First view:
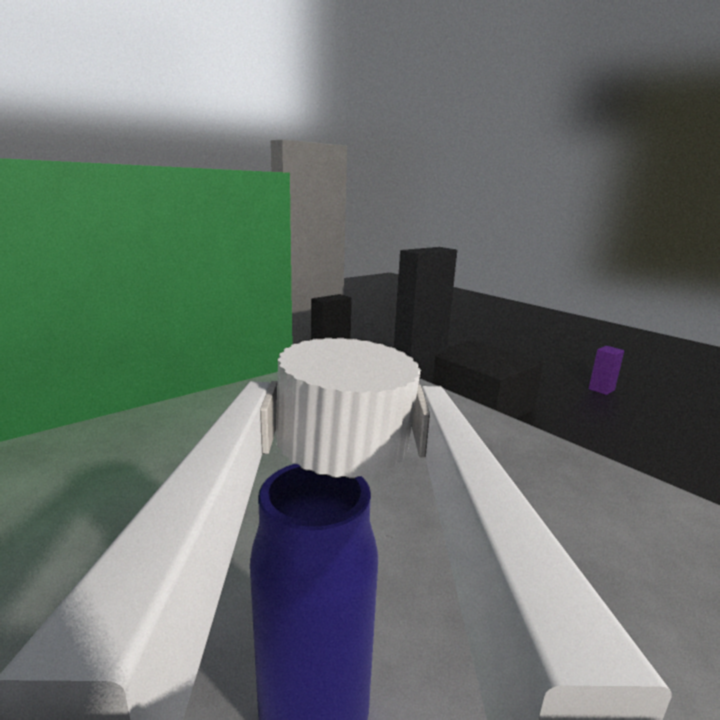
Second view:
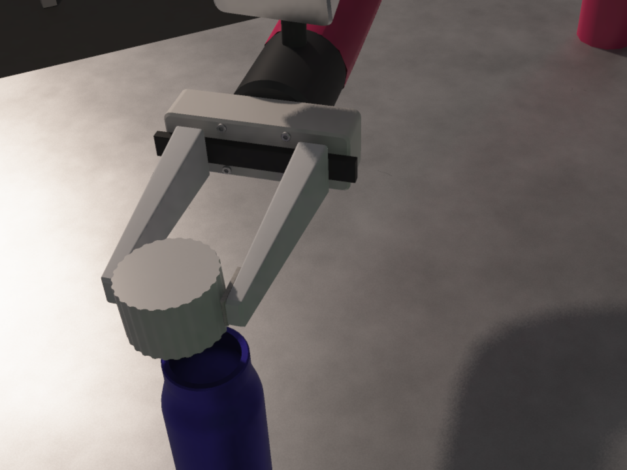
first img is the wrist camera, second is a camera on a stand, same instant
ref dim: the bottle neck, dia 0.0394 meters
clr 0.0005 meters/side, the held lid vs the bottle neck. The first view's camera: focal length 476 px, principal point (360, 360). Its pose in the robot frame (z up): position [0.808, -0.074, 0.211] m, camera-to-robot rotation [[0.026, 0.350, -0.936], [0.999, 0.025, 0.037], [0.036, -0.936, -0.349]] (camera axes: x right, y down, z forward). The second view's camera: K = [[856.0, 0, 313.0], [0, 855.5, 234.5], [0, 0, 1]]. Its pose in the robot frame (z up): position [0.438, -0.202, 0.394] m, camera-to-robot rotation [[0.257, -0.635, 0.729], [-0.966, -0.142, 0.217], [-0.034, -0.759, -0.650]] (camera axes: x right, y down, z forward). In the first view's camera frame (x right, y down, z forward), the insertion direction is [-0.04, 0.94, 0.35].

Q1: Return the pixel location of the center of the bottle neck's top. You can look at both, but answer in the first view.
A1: (315, 490)
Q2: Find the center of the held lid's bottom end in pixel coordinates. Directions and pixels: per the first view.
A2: (342, 437)
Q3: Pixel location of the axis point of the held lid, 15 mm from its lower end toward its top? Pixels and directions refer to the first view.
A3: (346, 398)
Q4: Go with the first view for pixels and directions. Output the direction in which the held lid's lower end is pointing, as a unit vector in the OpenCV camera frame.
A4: [-0.10, 0.93, 0.36]
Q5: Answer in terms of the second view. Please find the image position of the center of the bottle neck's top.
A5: (205, 355)
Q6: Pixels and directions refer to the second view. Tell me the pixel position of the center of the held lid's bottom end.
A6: (178, 321)
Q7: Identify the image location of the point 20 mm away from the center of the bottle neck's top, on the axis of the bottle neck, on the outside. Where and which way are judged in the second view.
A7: (199, 323)
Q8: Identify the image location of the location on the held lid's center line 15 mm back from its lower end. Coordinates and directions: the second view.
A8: (172, 295)
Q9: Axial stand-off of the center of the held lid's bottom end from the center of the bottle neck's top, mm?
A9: 20.5 mm
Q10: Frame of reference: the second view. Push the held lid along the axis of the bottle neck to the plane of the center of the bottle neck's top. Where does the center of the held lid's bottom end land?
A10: (185, 353)
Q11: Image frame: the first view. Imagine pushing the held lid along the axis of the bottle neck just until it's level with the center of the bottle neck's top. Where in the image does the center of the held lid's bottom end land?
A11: (341, 488)
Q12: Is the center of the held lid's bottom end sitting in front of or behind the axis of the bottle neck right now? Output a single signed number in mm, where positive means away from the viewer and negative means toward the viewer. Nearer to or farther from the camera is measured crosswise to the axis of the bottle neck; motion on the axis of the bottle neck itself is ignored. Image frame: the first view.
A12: +0.8
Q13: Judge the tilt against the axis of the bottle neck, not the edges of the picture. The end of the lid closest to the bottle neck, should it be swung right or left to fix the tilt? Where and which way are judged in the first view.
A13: It should be swung right.
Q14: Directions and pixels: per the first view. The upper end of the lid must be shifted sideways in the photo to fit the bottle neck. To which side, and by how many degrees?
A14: Left, 3°
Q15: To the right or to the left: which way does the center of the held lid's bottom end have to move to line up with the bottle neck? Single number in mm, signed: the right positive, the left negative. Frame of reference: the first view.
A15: -9.2
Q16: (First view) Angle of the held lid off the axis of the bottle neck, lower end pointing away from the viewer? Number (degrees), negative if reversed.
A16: +1
